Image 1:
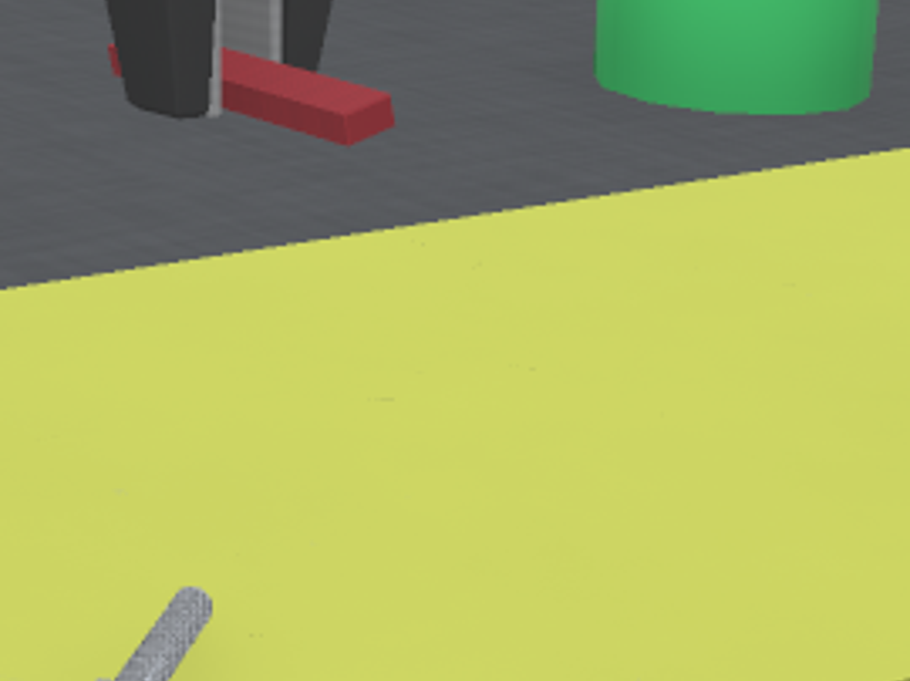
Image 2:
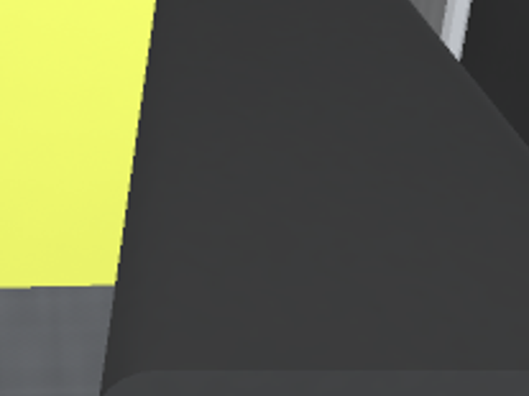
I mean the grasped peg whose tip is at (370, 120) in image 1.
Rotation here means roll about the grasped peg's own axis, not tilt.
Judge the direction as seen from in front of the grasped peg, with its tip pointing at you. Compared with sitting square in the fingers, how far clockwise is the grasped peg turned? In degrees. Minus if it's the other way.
-14
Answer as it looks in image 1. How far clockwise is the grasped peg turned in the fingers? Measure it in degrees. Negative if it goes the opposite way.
-14
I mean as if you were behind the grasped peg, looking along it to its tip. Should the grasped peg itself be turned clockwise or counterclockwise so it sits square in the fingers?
counterclockwise
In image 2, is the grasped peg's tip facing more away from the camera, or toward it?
away
